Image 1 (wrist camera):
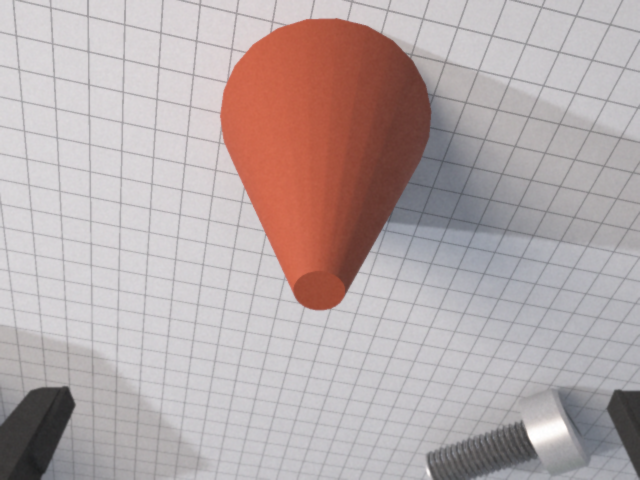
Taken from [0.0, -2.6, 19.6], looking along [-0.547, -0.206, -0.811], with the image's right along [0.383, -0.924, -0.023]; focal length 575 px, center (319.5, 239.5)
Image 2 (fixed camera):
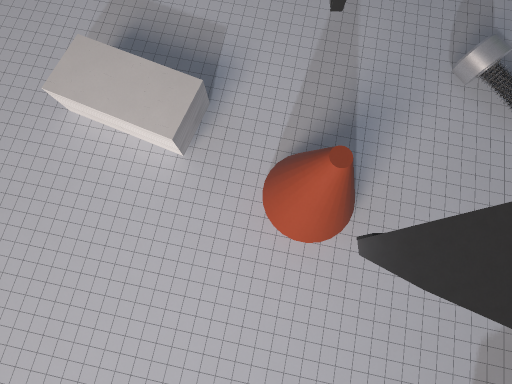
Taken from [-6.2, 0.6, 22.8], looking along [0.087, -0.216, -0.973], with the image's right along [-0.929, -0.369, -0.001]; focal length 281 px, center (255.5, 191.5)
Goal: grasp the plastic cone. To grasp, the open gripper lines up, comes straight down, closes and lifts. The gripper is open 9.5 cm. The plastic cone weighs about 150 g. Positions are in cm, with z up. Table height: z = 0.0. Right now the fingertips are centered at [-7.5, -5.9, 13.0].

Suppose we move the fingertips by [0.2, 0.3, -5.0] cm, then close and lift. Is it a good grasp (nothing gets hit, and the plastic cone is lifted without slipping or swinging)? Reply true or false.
false

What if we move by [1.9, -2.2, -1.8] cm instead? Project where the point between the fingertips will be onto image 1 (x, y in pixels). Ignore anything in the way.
[480, 291]

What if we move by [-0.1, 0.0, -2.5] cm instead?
[336, 303]

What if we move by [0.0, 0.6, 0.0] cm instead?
[307, 387]
